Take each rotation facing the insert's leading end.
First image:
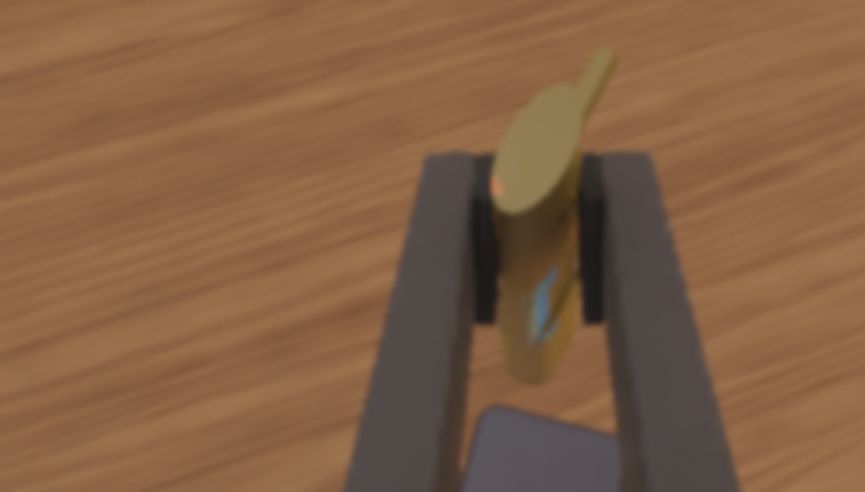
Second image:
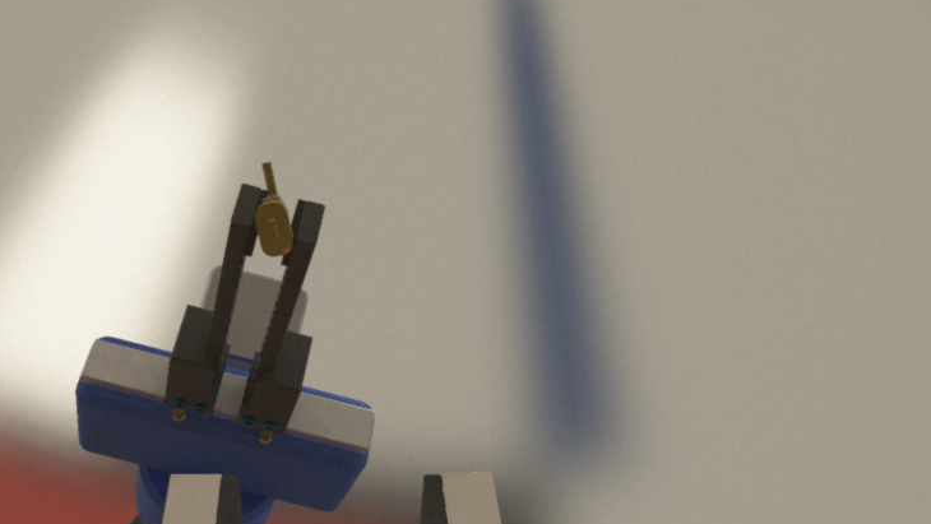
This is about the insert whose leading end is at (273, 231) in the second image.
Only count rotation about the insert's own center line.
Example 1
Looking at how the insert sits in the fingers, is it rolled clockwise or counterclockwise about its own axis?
counterclockwise
